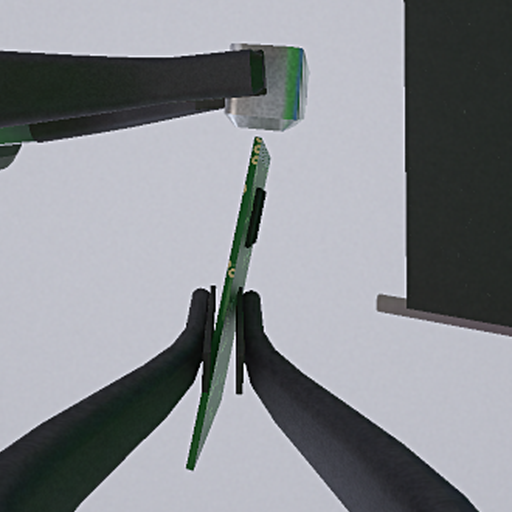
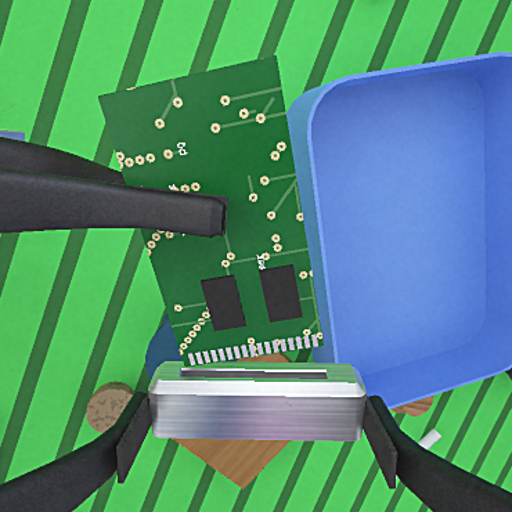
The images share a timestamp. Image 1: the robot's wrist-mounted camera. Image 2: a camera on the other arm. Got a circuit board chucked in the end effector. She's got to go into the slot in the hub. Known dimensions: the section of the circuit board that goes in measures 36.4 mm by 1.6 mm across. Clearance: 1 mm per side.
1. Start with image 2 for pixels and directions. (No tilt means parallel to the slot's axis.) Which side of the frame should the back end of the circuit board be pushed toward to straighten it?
Right
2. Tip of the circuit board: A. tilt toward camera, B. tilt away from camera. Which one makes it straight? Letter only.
A
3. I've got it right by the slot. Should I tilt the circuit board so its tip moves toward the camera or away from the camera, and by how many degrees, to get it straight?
Tip toward the camera, 5°
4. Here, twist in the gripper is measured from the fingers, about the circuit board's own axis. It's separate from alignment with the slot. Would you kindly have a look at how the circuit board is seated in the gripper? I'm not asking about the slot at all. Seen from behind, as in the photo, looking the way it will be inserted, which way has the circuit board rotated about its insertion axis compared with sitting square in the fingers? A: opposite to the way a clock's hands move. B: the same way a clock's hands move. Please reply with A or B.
A
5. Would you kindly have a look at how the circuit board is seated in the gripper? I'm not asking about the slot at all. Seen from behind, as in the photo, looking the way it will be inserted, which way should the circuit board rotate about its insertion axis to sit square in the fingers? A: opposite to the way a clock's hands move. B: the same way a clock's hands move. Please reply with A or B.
B
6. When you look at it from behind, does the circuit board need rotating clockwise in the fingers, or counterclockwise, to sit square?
clockwise
